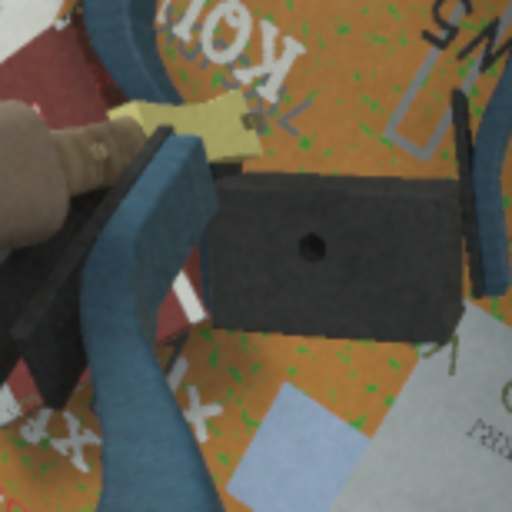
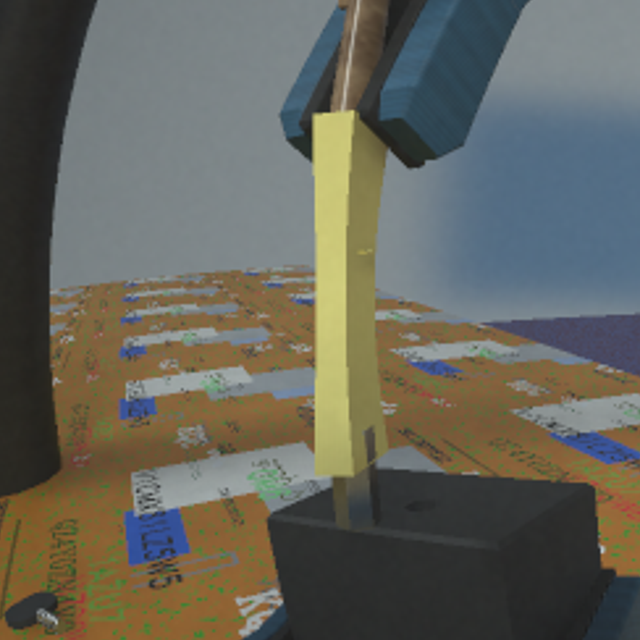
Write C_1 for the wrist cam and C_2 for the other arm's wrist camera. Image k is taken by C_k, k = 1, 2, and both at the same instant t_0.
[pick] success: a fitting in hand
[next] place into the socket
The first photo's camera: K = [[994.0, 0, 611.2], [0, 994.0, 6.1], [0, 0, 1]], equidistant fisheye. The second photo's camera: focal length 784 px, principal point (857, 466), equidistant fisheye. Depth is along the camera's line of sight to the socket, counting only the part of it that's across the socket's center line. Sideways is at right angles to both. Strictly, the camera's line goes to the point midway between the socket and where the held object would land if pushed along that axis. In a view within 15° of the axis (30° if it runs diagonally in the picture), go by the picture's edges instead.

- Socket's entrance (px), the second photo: (422, 505)
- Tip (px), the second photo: (359, 524)
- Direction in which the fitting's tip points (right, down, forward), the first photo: [0.02, 0.03, 1.00]
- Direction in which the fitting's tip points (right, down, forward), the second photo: [-0.06, 0.97, 0.24]
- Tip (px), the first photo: (255, 122)
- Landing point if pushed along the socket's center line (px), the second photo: (367, 569)
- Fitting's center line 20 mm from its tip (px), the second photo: (346, 288)
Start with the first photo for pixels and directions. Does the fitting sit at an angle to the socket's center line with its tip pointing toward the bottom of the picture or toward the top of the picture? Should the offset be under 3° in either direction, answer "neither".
neither
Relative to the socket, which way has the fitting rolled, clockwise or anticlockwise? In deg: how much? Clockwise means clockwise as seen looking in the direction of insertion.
21° anticlockwise
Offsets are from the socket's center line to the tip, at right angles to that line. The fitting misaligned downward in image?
No
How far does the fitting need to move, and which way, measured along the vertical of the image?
18.4 mm toward the bottom
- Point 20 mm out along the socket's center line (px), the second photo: (405, 320)
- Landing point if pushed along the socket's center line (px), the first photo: (265, 120)
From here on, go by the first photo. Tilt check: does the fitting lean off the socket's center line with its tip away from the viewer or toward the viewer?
Toward
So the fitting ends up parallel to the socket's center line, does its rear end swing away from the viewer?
No
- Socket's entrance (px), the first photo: (312, 248)
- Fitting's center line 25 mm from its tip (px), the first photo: (172, 140)
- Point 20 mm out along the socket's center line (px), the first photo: (266, 277)
